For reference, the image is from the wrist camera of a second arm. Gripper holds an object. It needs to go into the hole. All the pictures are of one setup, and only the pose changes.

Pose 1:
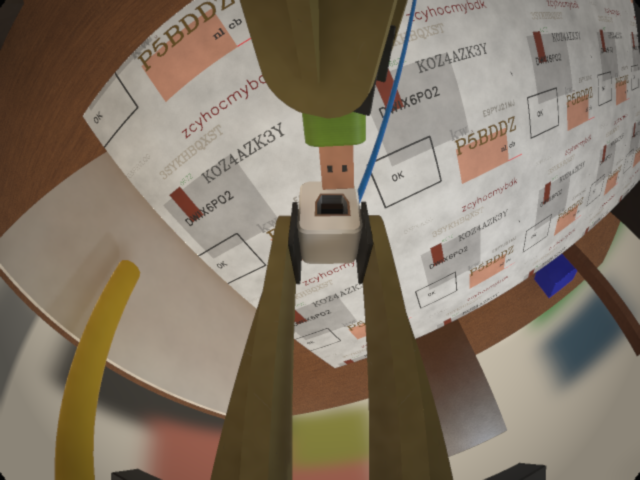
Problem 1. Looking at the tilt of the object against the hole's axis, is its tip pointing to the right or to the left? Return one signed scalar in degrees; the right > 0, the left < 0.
5
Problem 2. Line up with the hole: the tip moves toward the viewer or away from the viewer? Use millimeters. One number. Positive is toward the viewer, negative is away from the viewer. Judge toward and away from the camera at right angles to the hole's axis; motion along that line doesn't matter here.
0.2
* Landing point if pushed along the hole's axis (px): (337, 204)
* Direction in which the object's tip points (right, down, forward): [0.08, 0.78, 0.62]

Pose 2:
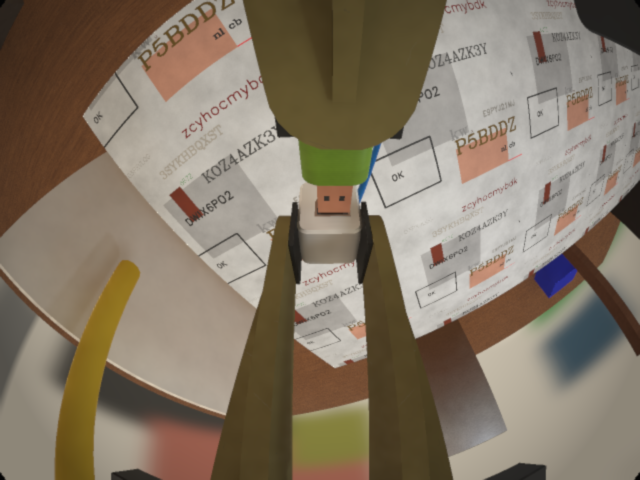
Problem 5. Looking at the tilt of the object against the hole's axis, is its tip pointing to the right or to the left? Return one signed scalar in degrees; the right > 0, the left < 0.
0
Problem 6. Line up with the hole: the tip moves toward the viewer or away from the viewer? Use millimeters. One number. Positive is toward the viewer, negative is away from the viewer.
-4.0
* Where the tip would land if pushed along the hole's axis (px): (333, 214)
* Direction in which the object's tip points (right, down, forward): [0.02, 0.51, 0.86]

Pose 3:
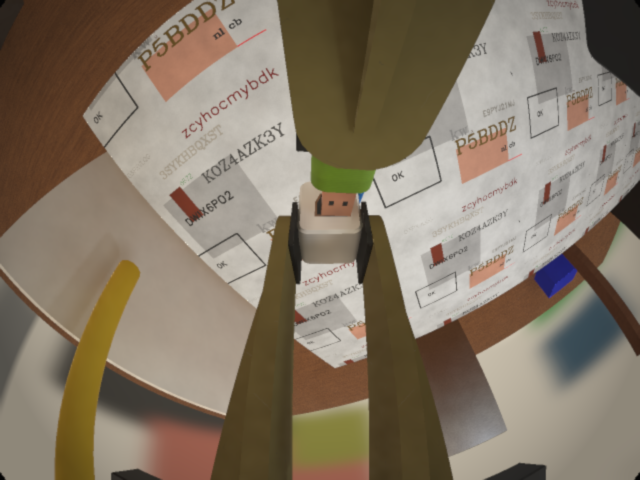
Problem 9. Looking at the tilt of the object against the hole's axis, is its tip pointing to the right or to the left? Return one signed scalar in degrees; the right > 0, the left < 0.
-4
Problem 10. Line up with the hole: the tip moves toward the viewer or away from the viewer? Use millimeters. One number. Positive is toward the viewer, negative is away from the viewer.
-1.3
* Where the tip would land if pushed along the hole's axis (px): (335, 207)
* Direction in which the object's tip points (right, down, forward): [-0.05, 0.49, 0.87]

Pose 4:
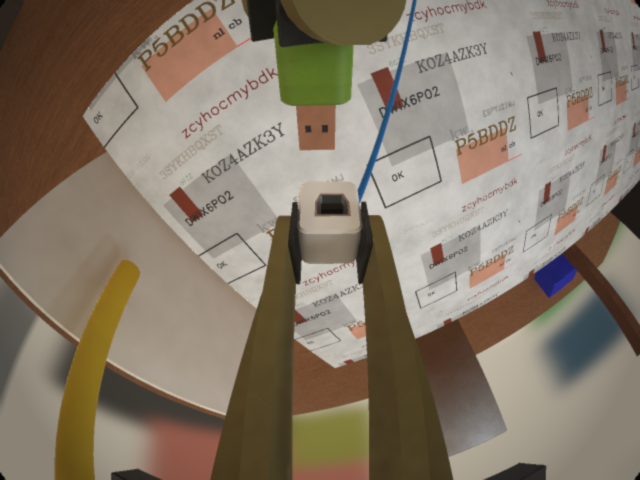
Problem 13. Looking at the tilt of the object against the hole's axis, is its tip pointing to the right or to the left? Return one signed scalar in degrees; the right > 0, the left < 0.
0
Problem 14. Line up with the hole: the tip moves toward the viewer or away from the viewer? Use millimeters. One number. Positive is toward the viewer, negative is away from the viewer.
1.8
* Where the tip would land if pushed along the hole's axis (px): (318, 199)
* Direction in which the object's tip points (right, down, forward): [0.02, 0.60, 0.80]

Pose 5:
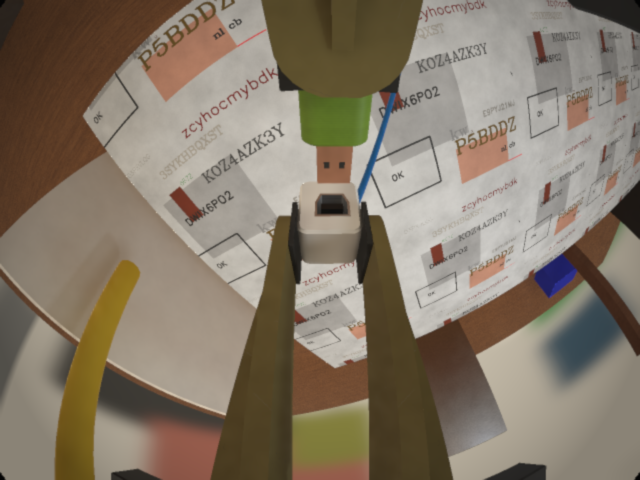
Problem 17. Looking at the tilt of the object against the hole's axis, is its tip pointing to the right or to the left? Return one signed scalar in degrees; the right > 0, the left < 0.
0
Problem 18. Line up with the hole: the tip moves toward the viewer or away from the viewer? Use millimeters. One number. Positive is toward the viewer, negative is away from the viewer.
0.0
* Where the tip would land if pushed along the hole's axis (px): (332, 204)
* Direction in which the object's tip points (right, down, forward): [0.02, 0.59, 0.80]

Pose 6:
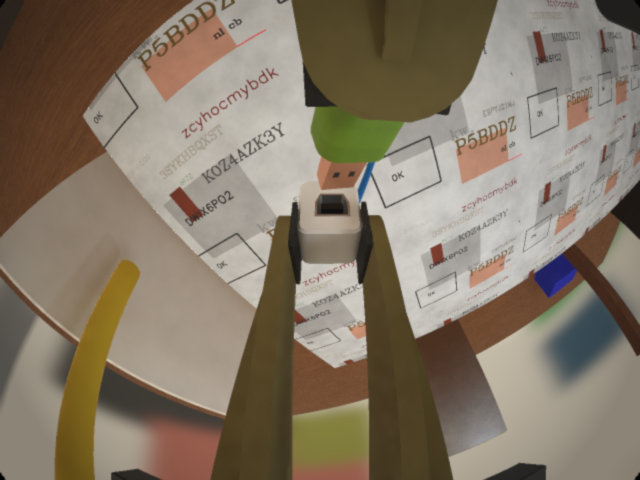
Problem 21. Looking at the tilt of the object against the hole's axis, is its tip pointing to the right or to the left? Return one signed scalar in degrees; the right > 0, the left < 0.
-13
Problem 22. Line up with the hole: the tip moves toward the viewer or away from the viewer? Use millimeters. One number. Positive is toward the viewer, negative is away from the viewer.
-3.8
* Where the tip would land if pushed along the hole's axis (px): (332, 214)
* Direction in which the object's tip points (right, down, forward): [-0.19, 0.38, 0.90]

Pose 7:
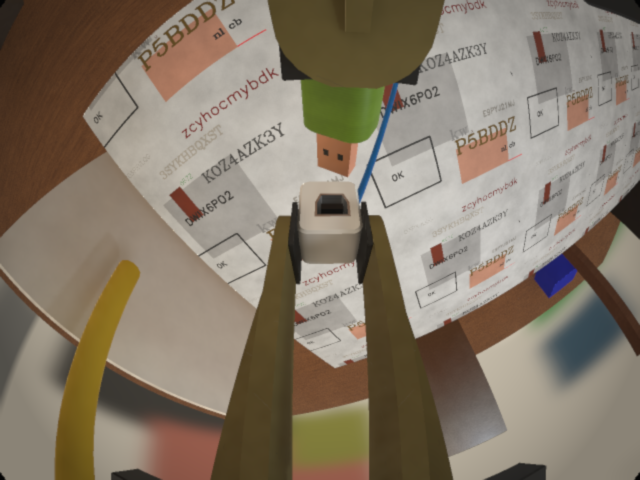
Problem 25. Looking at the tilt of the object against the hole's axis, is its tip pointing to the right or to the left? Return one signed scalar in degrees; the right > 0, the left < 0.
-1
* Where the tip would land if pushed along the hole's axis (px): (337, 204)
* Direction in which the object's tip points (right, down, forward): [0.02, 0.47, 0.88]

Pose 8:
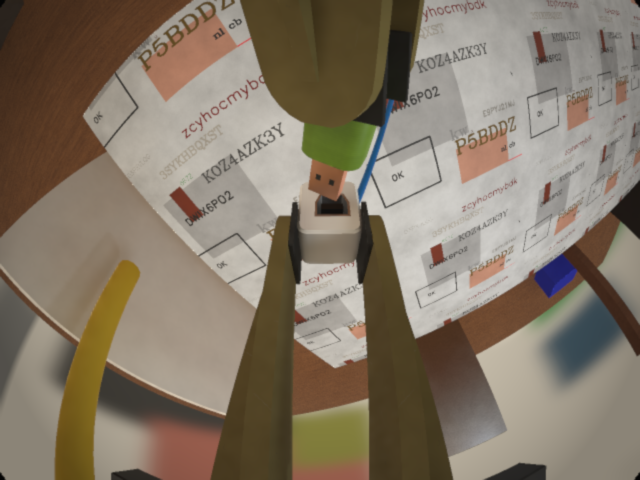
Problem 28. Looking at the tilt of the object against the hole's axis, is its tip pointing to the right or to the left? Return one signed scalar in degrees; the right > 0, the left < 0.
-8
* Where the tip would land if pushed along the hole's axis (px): (327, 204)
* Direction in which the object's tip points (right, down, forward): [-0.13, 0.54, 0.83]
